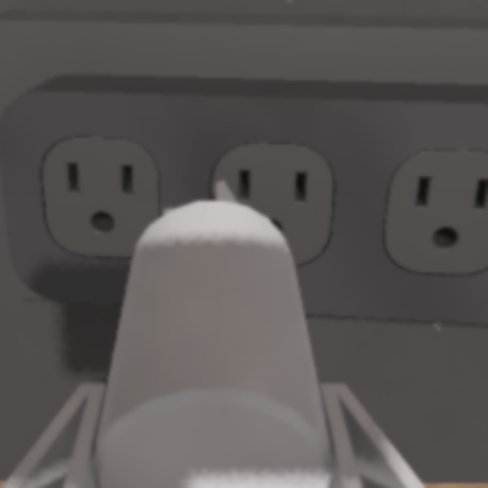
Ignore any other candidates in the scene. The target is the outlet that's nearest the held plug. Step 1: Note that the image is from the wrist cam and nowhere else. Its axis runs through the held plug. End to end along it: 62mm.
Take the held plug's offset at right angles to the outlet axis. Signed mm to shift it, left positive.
-12 mm
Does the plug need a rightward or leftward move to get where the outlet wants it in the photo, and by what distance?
Rightward, 12 mm
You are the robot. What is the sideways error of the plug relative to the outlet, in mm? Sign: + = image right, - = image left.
-12 mm
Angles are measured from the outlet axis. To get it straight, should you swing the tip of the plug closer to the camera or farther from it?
farther
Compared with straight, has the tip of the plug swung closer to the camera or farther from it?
closer
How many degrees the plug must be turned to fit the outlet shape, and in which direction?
30° clockwise
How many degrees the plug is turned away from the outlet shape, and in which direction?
30° counterclockwise
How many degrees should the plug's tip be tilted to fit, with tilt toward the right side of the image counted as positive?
6°
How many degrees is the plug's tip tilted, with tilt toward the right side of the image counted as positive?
-6°
